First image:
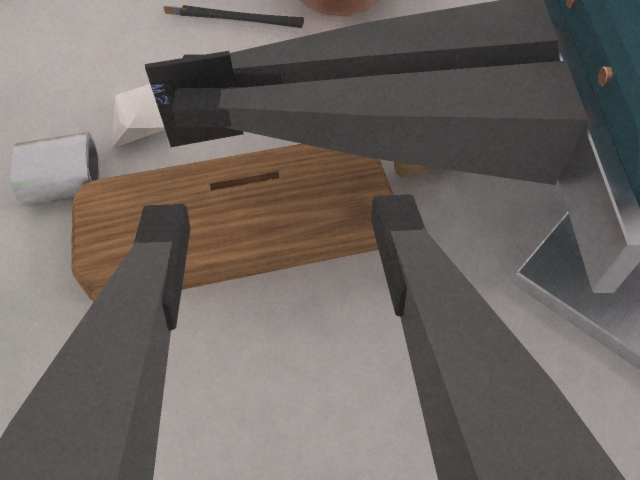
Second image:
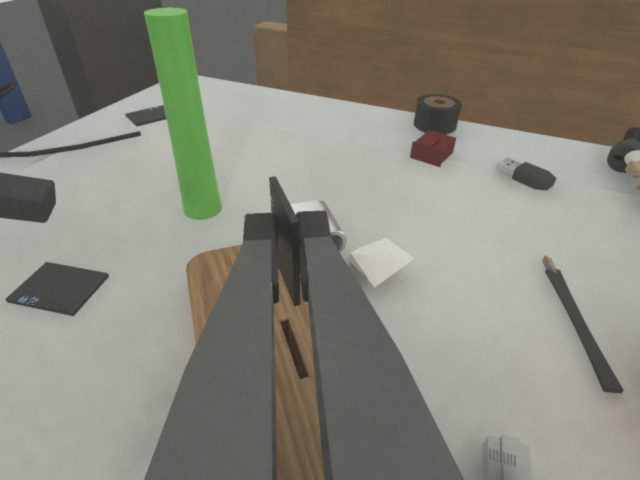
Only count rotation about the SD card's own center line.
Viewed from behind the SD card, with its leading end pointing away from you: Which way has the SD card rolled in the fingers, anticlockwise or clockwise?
Anticlockwise

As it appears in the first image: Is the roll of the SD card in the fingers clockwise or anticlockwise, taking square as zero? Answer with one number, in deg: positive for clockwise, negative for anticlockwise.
-14

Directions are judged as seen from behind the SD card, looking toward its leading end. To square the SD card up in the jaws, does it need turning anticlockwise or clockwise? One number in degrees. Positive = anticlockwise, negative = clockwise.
-14

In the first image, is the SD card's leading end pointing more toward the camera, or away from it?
Away
